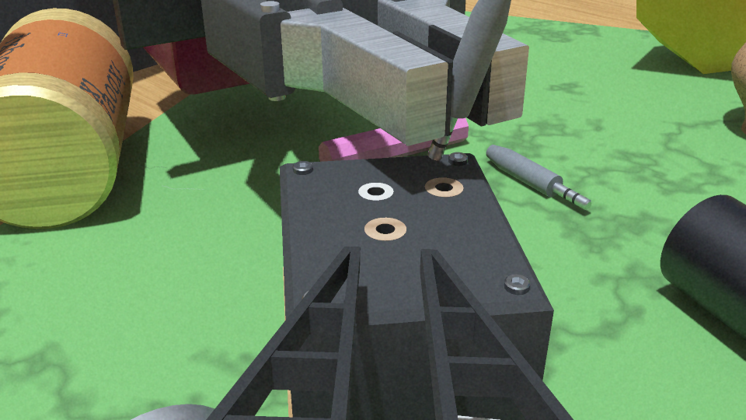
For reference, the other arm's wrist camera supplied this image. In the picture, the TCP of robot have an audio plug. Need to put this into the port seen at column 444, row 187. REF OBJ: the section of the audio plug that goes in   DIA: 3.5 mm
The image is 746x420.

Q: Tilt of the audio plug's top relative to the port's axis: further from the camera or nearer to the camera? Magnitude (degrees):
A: 8 deg nearer
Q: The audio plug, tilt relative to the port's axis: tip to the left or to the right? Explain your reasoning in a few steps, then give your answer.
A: Tip at (434, 157)
30 mm back along its center line: (478, 45)
If it were straight, that would be at (440, 31)
The difference has a component of 38.3 px to the right
At about 4.8 px/mm, that's 38.3 / 4.8 = 8.0 mm
Its top leans asin(8.0 / 30) = 15° that way, so its tip points to the left
So: left
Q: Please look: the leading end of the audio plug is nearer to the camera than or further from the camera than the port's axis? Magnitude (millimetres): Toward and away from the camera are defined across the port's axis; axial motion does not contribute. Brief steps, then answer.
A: Tip at (434, 157), port at (444, 187)
Gap along the axis ≈ 4.0 mm
Pushed straight in, it lands at (433, 172)
Its miss has a component of 14.3 px further from the camera
Scale that way ≈ 2.11 px/mm
Offset = 14.3 / 2.11 = 6.8 mm
So: 6.8 mm further
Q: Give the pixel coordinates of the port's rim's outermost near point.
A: (443, 191)
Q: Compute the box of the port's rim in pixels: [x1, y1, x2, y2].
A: [435, 182, 452, 191]
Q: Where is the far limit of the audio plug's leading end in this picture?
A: (434, 154)
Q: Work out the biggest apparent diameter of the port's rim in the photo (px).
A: 18
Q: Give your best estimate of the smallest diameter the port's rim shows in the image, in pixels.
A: 9
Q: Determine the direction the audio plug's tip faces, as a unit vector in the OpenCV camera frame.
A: [-0.25, 0.73, 0.64]
